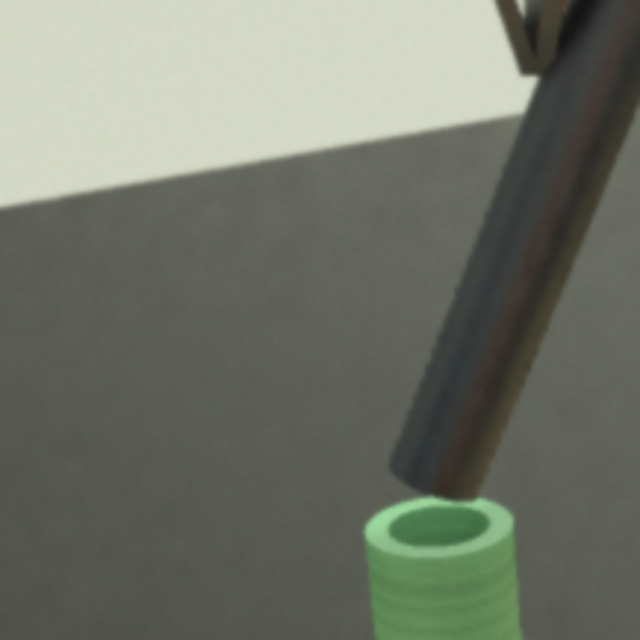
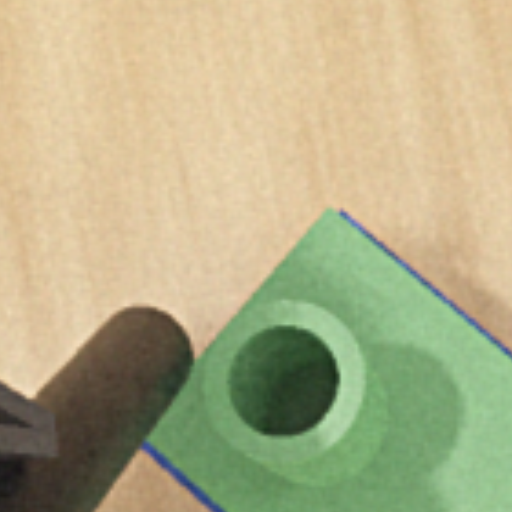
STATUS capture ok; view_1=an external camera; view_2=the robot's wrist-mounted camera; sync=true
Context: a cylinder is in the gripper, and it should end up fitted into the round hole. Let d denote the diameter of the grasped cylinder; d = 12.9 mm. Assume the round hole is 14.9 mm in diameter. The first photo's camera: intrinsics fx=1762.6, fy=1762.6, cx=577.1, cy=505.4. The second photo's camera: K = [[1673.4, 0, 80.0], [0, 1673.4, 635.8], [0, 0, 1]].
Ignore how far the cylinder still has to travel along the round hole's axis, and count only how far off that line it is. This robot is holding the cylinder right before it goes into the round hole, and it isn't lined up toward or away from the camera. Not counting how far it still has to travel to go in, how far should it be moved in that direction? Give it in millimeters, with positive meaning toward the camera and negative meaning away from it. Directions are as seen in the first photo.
-15.9 mm
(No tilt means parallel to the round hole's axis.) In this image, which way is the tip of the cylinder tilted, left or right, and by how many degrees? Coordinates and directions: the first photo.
Left, 25 degrees
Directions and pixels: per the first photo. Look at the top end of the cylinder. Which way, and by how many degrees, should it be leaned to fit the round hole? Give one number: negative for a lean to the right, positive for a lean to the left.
+25°
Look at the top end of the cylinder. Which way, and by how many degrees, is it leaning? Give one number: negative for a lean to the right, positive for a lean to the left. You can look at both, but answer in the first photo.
-25°
